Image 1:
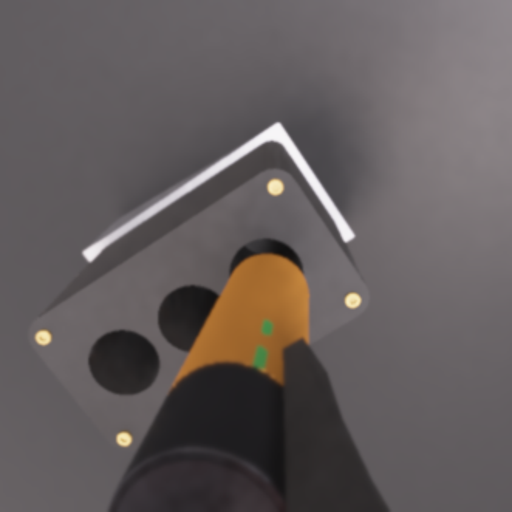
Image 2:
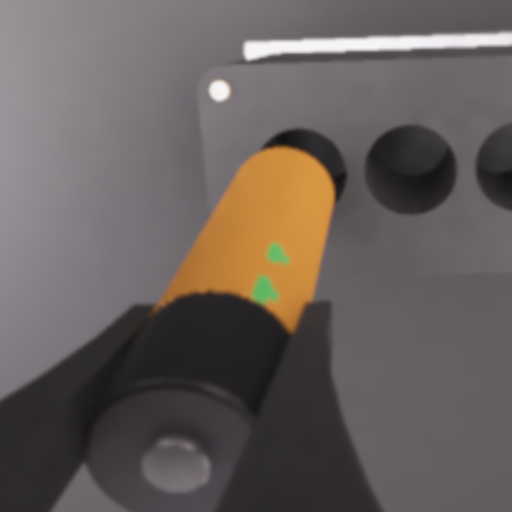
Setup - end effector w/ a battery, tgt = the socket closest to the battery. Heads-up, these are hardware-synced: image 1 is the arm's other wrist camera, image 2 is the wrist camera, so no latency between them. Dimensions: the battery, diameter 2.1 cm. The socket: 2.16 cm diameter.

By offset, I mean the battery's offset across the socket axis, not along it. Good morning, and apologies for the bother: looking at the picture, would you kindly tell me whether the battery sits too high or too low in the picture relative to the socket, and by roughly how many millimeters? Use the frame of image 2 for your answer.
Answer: Too low, by 0.8 mm
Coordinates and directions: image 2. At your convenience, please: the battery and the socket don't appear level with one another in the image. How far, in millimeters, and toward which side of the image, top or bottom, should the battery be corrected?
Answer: Toward the top, 0.8 mm
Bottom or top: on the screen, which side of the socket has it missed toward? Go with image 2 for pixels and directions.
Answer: bottom
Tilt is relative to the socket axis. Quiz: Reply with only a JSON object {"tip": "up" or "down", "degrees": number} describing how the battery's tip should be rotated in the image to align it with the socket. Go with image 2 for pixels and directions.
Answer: {"tip": "down", "degrees": 8.8}
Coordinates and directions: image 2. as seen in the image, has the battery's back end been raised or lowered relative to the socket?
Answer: it's been lowered.
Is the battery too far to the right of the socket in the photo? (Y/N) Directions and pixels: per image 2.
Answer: N
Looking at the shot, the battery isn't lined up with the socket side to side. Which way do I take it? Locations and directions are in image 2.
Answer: Right
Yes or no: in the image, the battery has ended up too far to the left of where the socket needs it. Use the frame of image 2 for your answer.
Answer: Yes
